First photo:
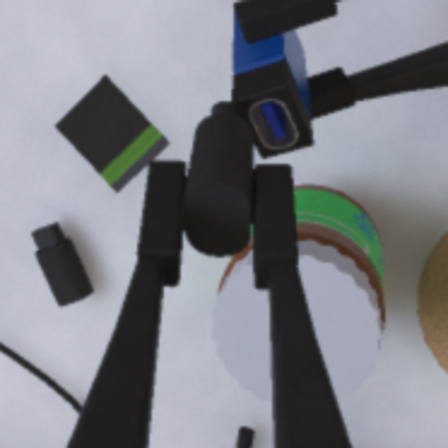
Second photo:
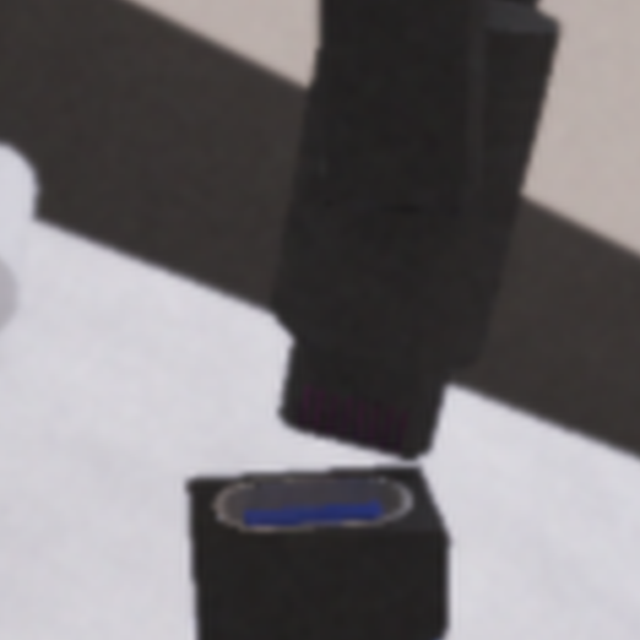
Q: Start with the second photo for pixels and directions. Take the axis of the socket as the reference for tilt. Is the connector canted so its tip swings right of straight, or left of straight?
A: Left

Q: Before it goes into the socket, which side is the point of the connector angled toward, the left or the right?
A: It's angled toward the left.

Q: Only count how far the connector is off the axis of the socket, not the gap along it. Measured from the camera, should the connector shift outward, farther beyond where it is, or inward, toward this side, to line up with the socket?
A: Inward

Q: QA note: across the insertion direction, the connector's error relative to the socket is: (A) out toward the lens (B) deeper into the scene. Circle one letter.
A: B

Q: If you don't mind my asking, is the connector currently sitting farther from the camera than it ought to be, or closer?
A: farther

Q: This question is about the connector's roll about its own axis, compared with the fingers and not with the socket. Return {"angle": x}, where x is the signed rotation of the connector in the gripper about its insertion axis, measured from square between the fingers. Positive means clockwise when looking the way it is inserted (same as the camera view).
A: {"angle": -5}

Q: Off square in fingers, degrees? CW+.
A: -5°

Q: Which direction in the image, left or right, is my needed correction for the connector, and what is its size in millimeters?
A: Left, 3 mm

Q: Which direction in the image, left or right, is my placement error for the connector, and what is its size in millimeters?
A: Right, 3 mm

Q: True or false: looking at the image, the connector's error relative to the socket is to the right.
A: True

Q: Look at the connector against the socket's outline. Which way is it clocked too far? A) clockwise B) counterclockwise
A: A

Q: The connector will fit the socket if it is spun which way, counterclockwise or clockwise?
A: counterclockwise
